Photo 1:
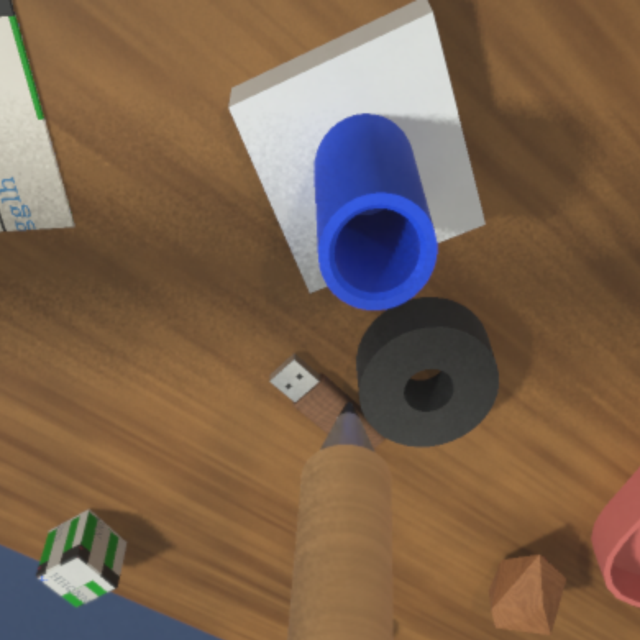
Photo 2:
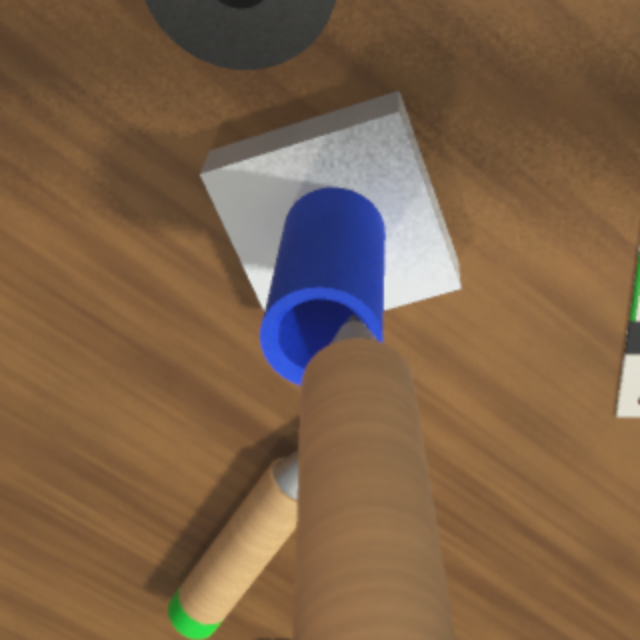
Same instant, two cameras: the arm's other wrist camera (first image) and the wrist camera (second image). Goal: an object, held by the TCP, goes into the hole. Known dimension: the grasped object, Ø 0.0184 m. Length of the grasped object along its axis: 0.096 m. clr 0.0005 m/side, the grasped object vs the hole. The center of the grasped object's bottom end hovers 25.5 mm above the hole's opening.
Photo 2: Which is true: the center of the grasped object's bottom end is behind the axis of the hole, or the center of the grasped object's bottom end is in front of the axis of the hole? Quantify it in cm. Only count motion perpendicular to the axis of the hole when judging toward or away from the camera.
In front, 2.3 cm
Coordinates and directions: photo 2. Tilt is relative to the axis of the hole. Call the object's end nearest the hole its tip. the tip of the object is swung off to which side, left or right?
left
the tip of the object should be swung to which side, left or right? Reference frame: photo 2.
right
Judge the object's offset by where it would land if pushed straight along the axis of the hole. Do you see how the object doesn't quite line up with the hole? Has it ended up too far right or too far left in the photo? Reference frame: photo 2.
It's ended up too far right.
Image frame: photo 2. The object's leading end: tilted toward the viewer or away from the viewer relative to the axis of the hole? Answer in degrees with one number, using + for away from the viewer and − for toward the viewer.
5
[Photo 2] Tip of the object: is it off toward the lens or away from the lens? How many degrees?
Away from the lens, 5°
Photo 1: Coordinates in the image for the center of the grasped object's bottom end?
(348, 405)
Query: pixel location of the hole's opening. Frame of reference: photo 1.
(377, 254)
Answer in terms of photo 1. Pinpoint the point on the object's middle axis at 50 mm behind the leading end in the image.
(342, 580)
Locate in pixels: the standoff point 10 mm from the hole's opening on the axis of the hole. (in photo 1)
(381, 276)
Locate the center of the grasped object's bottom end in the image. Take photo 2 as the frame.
(353, 319)
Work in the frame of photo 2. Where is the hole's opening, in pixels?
(321, 339)
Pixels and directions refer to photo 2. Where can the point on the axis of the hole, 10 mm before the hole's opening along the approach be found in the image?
(318, 366)
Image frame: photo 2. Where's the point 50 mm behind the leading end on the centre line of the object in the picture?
(364, 492)
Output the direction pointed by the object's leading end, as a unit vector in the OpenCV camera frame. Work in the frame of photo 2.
[-0.07, -0.42, 0.90]
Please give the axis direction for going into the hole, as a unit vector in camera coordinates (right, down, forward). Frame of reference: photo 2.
[0.00, -0.49, 0.87]
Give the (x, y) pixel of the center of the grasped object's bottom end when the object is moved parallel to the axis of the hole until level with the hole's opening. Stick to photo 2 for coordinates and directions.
(358, 252)
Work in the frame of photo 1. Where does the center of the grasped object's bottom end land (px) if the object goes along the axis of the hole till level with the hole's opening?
(343, 344)
